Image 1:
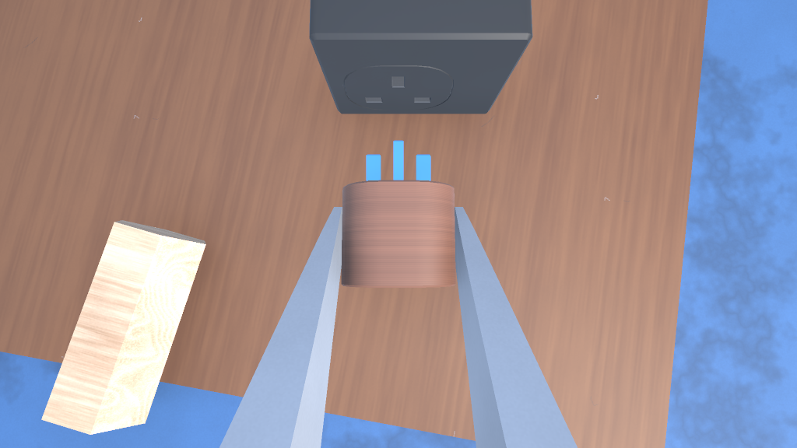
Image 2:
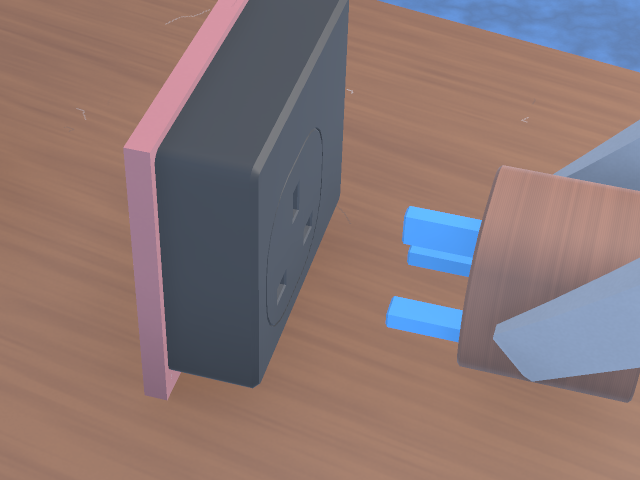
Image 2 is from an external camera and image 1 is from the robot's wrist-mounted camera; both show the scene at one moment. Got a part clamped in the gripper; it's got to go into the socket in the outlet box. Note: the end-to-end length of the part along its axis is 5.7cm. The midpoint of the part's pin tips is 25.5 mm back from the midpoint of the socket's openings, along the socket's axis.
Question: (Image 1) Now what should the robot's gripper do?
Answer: It's lined up and straight, so push it straight in.

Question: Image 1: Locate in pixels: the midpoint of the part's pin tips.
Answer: (398, 148)

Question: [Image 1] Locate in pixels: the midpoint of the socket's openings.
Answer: (398, 90)

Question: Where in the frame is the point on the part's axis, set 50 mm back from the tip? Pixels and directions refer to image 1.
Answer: (398, 268)

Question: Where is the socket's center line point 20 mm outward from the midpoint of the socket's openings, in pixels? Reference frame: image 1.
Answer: (398, 136)

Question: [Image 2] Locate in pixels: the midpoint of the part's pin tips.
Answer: (402, 249)

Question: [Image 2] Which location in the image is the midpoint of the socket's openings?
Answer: (295, 226)

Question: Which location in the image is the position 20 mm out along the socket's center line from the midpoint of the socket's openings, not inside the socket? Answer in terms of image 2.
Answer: (379, 243)

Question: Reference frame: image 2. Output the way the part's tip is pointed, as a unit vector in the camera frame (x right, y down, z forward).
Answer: [-0.96, -0.20, 0.18]

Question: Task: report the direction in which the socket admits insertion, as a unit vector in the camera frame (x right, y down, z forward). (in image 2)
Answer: [-0.96, -0.20, 0.19]

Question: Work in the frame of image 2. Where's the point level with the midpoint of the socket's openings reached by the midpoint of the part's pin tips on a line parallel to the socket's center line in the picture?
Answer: (295, 227)

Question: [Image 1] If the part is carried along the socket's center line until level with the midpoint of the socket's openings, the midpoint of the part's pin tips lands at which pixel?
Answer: (398, 90)
